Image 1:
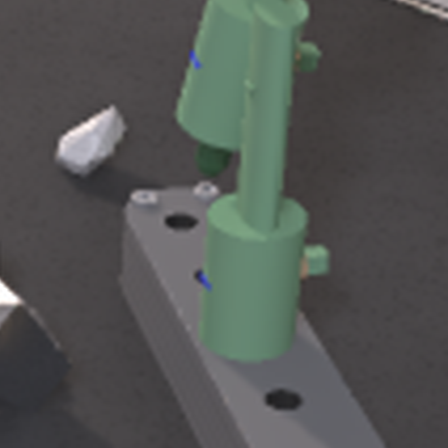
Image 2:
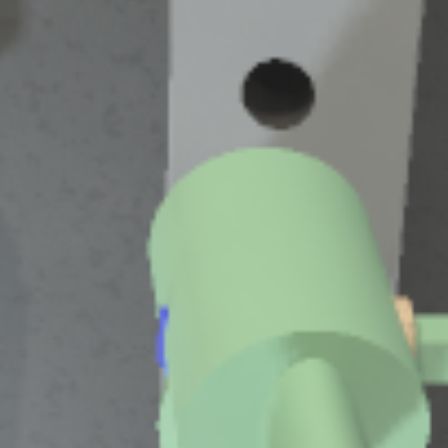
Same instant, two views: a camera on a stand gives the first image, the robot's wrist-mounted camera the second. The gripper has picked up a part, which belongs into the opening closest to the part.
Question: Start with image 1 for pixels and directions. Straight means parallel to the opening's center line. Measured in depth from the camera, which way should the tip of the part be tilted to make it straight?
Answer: Toward the camera
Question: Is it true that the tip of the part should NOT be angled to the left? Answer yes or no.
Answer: yes
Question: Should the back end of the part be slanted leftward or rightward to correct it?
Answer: It should be slanted leftward.
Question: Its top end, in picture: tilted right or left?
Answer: right
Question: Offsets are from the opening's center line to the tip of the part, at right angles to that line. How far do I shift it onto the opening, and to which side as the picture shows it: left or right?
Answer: 2.5 mm to the right
